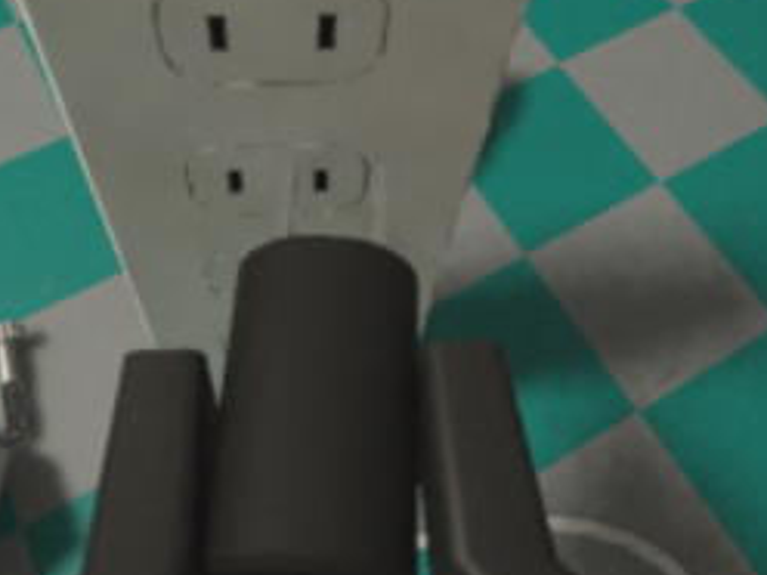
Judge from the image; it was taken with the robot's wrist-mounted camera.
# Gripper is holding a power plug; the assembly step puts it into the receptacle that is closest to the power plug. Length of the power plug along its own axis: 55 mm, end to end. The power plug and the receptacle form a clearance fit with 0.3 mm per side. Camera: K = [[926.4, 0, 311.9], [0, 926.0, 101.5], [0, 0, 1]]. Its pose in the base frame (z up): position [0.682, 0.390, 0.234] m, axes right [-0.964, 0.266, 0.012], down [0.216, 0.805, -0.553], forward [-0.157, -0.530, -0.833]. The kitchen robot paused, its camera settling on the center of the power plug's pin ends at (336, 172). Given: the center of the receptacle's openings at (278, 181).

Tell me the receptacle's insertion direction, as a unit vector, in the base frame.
[-0.24, -0.97, 0.00]

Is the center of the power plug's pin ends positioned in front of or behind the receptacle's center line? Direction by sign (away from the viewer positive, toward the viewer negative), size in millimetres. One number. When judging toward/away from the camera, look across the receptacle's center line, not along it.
-6.7

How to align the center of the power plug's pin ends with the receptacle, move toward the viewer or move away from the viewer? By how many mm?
Away, 6.7 mm

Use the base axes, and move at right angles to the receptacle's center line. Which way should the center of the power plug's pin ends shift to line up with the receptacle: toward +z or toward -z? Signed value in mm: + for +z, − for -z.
-6.8

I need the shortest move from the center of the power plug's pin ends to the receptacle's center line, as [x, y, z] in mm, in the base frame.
[8.1, -2.0, -6.8]

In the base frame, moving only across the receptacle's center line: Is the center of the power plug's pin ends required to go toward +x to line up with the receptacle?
Yes

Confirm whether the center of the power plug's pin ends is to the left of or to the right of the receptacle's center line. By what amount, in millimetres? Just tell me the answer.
Right, 8.4 mm

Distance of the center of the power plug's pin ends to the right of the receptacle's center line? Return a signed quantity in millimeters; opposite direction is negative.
8.4

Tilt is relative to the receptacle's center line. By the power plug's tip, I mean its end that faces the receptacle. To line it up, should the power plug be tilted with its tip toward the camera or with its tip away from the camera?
Tilt it 7° with its tip toward the camera.

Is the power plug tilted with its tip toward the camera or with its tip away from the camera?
It's tilted 7° with its tip away from the camera.

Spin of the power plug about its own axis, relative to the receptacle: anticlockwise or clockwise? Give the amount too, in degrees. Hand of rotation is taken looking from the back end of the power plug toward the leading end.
Anticlockwise, 1°

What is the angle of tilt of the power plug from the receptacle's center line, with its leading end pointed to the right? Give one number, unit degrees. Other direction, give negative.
5

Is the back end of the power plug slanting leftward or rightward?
It slants leftward.
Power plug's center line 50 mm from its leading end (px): (309, 550)
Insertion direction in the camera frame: [-0.02, -0.83, 0.55]
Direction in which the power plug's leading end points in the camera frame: [0.07, -0.76, 0.65]
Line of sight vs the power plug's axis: 54°
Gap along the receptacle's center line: 2.4 mm
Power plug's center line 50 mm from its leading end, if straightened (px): (352, 564)
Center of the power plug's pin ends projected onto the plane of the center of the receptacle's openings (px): (335, 157)
